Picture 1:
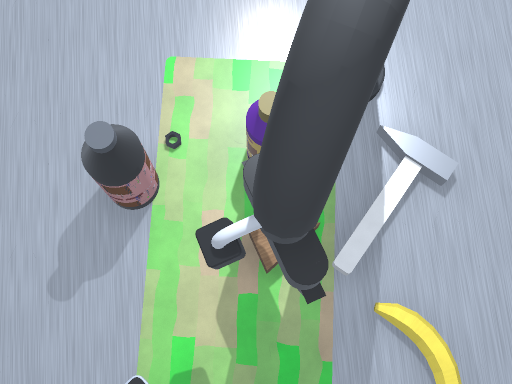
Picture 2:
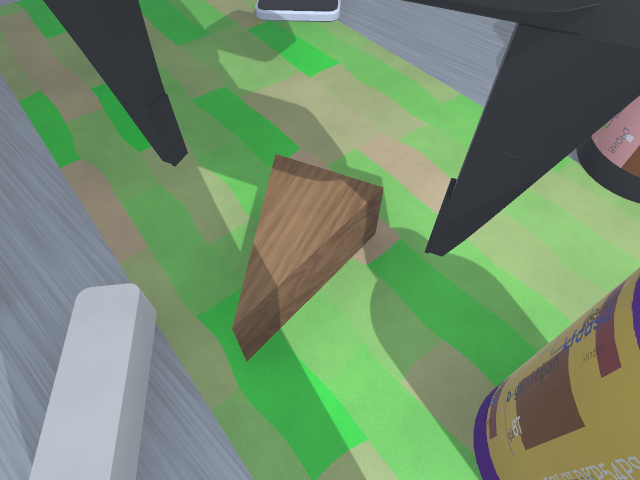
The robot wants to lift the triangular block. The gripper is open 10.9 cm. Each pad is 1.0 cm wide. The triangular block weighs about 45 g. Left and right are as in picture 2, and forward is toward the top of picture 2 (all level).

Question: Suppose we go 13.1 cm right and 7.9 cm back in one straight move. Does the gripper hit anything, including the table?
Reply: Yes.
